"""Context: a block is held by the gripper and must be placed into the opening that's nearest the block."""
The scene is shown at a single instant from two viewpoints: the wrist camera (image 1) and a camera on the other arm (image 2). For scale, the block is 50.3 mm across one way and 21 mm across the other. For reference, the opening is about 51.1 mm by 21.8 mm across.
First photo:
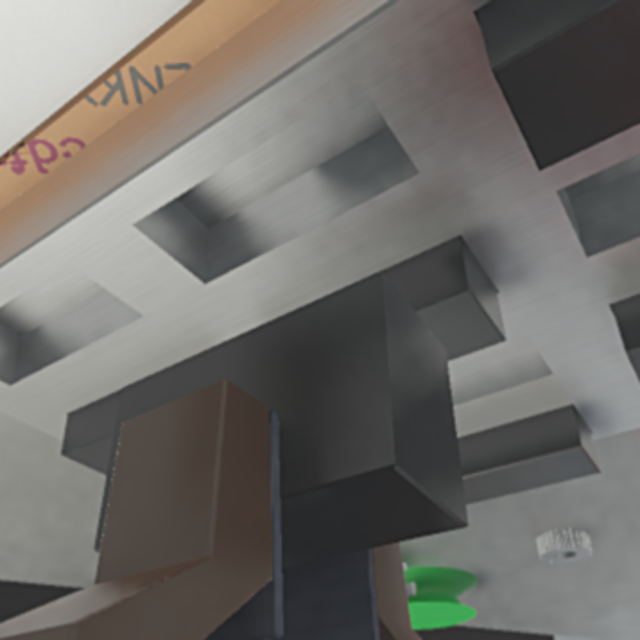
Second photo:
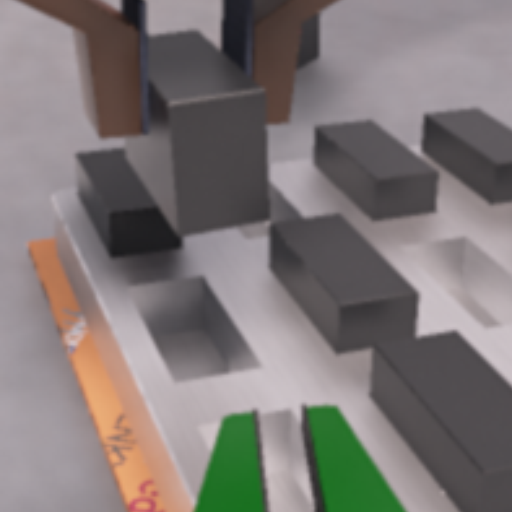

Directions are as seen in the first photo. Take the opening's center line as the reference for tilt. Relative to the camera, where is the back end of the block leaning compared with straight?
Toward the camera
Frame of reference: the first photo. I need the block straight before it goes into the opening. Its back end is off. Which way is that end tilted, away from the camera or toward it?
Toward the camera.
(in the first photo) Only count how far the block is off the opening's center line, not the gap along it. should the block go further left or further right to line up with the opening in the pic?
further left
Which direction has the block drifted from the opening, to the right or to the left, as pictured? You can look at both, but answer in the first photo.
It has drifted to the right.
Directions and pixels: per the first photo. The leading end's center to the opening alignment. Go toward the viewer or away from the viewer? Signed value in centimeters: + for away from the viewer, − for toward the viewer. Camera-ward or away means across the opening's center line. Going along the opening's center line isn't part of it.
-0.16
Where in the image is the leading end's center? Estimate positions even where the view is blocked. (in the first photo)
(275, 367)
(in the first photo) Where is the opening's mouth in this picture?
(269, 200)
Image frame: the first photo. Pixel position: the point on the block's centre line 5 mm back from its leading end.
(274, 392)
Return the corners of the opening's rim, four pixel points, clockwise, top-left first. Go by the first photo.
(131, 224), (359, 82), (420, 173), (205, 284)
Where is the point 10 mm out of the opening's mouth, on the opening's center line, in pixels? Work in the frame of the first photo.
(269, 239)
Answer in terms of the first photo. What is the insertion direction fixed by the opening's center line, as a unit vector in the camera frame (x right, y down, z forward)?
[0.00, -0.88, 0.48]
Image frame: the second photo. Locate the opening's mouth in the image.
(190, 324)
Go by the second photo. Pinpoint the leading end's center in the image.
(193, 188)
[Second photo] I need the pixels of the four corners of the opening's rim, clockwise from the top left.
(125, 287), (203, 275), (263, 367), (174, 383)
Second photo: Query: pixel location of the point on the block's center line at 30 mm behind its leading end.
(184, 63)
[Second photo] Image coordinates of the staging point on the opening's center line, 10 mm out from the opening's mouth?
(188, 289)
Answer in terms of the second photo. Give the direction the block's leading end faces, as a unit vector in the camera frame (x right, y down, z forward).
[0.04, 0.86, 0.52]
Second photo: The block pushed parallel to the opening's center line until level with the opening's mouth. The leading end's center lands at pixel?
(197, 323)
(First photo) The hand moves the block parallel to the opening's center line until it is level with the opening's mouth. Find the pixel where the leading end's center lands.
(275, 206)
